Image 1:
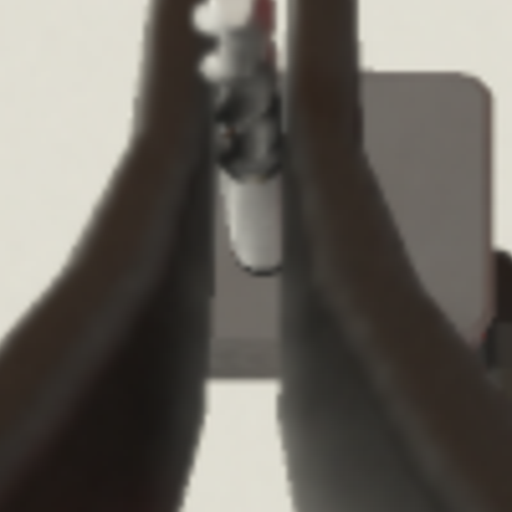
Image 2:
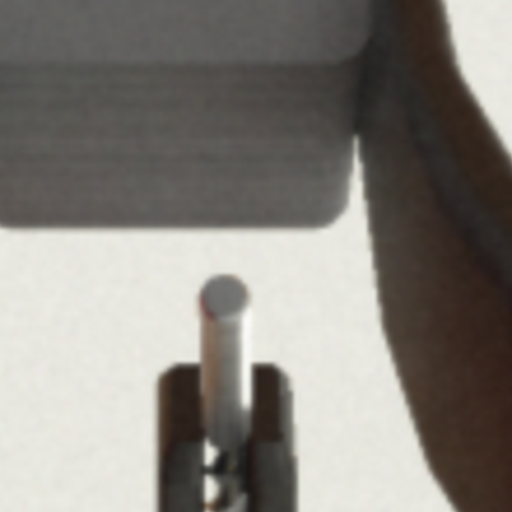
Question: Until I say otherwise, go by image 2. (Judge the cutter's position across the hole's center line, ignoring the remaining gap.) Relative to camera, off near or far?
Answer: Near
